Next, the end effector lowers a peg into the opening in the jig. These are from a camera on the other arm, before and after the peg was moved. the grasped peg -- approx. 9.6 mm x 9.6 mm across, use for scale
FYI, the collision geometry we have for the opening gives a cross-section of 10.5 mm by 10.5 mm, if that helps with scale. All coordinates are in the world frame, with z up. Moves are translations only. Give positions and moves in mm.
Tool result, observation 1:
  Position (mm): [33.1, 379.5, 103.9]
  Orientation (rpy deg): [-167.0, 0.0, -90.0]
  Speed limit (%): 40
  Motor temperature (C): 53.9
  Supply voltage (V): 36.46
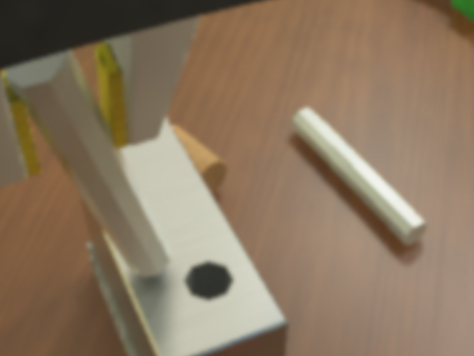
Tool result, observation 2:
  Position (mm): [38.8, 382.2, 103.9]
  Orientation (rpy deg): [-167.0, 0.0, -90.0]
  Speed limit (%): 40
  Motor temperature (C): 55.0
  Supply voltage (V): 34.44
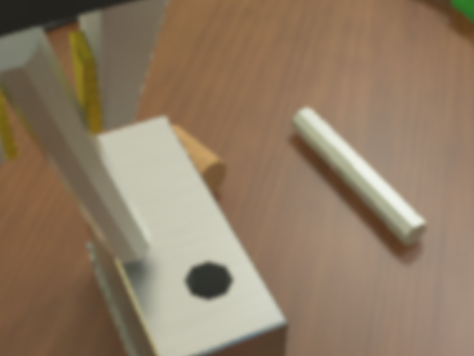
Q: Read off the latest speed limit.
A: 40%
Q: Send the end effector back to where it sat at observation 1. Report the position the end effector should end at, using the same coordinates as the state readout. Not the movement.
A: [33.1, 379.5, 103.9]
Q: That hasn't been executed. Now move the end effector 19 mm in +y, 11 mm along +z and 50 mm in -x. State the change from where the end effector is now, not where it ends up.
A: [-50.0, 19.0, 11.0]
